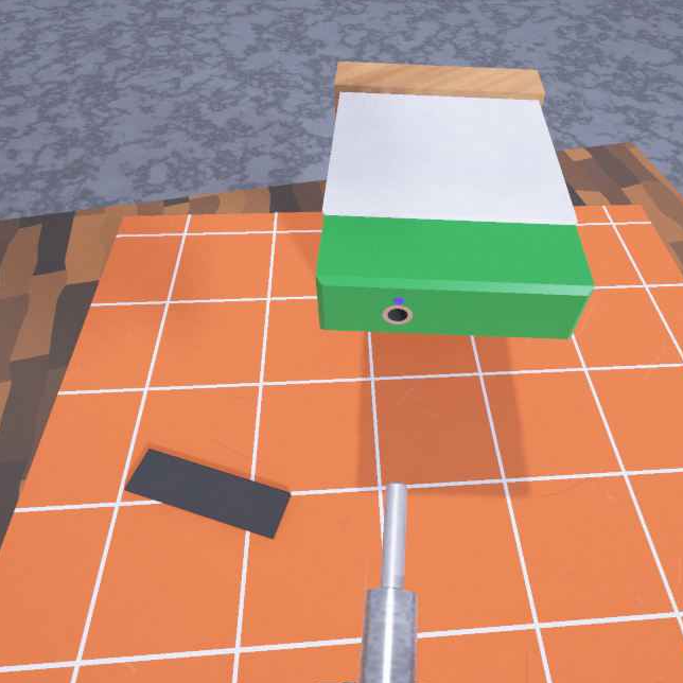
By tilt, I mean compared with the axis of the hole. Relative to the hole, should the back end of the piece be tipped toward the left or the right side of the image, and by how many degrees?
Toward the right side, 2 degrees
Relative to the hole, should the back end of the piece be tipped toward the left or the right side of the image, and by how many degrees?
Toward the right side, 2 degrees
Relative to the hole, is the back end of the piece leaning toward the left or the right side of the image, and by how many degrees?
Toward the left side, 2 degrees
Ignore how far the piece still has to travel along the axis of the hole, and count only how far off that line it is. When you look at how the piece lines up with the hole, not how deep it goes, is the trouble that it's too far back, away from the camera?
Yes
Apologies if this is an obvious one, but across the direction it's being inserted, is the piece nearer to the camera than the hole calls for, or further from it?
further
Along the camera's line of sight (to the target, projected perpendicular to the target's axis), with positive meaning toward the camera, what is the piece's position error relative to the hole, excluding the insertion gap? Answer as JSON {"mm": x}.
{"mm": -4}
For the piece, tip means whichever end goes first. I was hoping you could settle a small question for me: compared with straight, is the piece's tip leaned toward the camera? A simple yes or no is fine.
Yes
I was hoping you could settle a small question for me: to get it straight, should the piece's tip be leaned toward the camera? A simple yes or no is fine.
No
